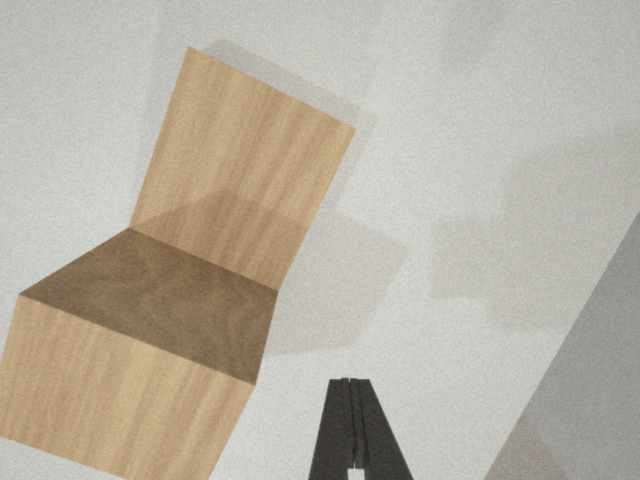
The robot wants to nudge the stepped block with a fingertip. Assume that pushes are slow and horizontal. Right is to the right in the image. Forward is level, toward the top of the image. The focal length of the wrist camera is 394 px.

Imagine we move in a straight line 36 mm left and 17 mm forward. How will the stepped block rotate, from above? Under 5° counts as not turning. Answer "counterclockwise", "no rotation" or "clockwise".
counterclockwise
